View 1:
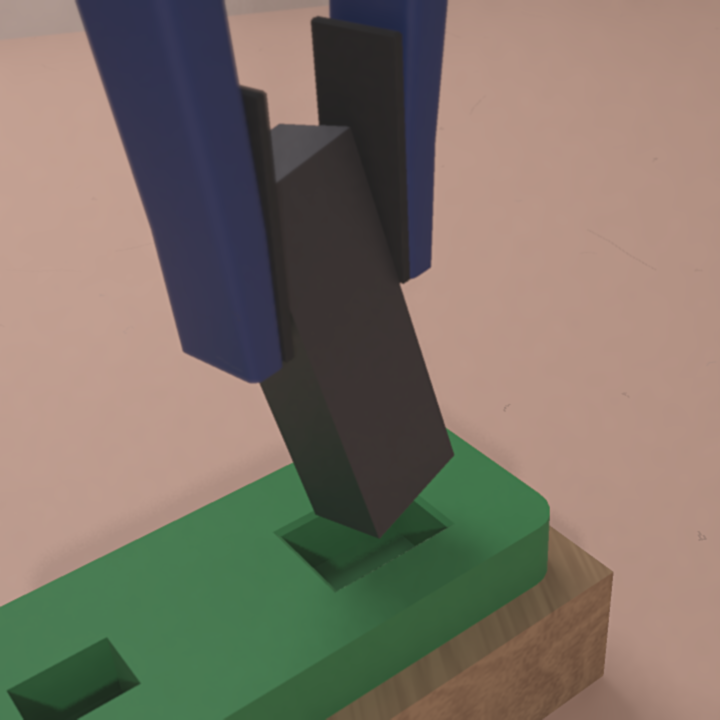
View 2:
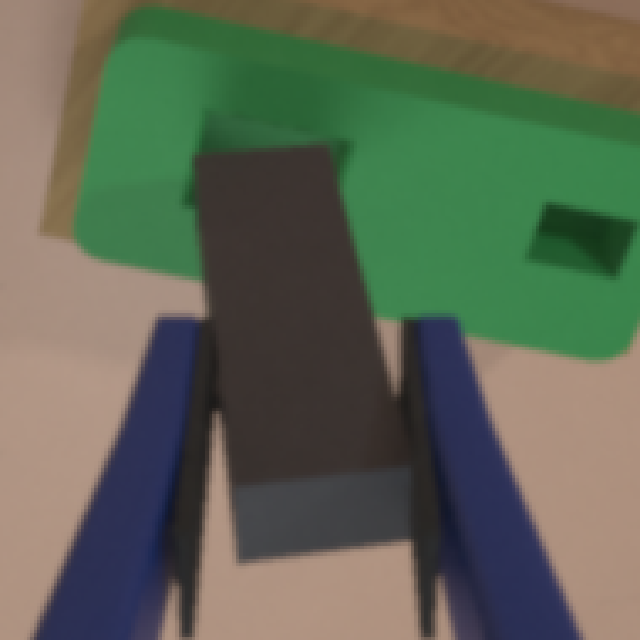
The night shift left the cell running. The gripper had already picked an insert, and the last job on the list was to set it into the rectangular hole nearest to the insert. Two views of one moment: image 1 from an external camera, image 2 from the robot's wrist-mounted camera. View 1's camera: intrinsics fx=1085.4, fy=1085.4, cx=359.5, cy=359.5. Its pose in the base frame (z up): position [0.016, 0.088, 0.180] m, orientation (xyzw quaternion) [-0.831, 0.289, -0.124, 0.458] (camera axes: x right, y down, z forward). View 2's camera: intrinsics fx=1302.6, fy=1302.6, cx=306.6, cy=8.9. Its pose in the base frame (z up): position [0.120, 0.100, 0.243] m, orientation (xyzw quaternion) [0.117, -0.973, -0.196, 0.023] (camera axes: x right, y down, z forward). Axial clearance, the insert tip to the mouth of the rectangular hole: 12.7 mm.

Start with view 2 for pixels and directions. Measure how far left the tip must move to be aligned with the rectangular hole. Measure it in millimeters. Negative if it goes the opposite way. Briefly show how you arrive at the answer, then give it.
Tip at (260, 183), rectangular hole at (267, 173)
Gap along the axis ≈ 12.7 mm
Pushed straight in, it lands at (263, 146)
Its miss has a component of 5.4 px left
Scale that way ≈ 5.74 px/mm
Offset = 5.4 / 5.74 = 0.9 mm
So: -0.9
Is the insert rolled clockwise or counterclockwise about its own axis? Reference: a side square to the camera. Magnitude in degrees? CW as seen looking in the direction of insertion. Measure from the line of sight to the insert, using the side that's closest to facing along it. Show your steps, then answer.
Across its tip, its midline runs from (193, 189) to (327, 177)
Square to the camera, that would run from (194, 197) to (326, 170)
So it's rolled about 8° clockwise
So: 8 degrees clockwise
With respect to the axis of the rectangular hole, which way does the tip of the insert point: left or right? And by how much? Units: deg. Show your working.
Tip at (260, 183)
50 mm back along its center line: (307, 426)
If it were straight, that would be at (247, 381)
The difference has a component of 63.2 px right
At about 7.64 px/mm, that's 63.2 / 7.64 = 8.3 mm
Its back end leans asin(8.3 / 50) = 10° that way, so its tip points left
So: 10 degrees left
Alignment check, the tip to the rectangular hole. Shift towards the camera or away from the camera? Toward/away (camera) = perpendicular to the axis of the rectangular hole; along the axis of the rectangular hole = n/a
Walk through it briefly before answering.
View 2: tip at (260, 183), rectangular hole at (267, 173)
View 1: tip at (385, 484), rectangular hole at (363, 528)
Let g be the gap along the axis, d the offset away from view 2's camera, and s the offset to the right in view 2
s ≈ -0.9 mm
In view 2 it looks 1.7 mm out along the axis: 0.5 g + 0.87 d = 1.7
In view 1 it looks 7.2 mm out along the axis: 0.74 g + 0.49 d - 0.46 s = 7.2
Solving: g = 12.7 mm, d = -5.4 mm
So: Away
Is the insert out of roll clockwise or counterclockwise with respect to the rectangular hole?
Counterclockwise
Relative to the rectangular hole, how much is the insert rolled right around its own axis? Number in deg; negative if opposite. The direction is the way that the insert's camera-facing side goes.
-14
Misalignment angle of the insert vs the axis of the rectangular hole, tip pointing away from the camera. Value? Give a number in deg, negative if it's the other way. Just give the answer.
-9
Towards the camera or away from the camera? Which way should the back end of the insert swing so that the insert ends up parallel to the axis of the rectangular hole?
Towards
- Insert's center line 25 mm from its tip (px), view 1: (343, 372)
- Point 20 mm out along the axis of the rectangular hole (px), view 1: (357, 442)
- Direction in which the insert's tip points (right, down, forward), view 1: [0.29, 0.79, 0.54]
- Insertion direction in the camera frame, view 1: [0.06, 0.83, 0.55]
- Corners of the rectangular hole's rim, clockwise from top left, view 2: (207, 113), (349, 144), (324, 231), (186, 202)
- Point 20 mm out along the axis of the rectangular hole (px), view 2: (263, 236)
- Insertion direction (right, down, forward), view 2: [0.00, -0.39, 0.92]
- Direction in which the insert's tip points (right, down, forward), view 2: [-0.15, -0.53, 0.83]
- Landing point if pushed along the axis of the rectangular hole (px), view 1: (388, 538)
